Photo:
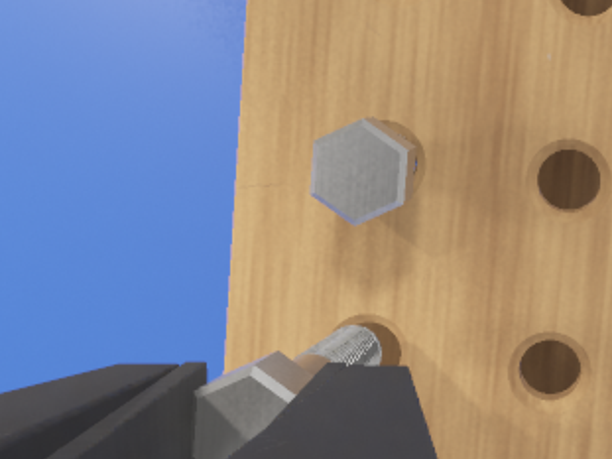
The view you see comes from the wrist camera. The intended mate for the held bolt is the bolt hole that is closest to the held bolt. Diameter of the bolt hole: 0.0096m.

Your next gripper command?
Swing the held bolt's back end 4° to the right, pivoting on its tip. Shift the held bolt 3 mm toward the bottom of the picture. Then push it straight in.
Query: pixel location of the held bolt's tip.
(355, 351)
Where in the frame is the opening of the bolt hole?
(367, 355)
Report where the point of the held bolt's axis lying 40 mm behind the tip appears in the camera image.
(246, 433)
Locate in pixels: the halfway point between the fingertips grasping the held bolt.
(268, 419)
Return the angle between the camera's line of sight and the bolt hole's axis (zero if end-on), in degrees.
18°
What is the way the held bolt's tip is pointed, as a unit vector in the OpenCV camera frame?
[0.07, -0.09, 0.99]
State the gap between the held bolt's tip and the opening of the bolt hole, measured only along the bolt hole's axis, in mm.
10 mm
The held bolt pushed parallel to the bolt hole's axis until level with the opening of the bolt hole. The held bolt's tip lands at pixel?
(369, 335)
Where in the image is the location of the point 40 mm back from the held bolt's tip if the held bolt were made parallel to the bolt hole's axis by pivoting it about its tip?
(273, 446)
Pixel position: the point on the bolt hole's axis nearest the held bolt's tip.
(353, 372)
